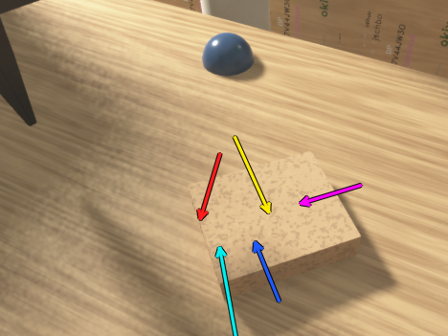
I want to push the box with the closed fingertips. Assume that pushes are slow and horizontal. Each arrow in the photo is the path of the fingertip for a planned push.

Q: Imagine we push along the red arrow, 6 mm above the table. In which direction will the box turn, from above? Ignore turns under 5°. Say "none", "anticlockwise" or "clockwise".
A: anticlockwise
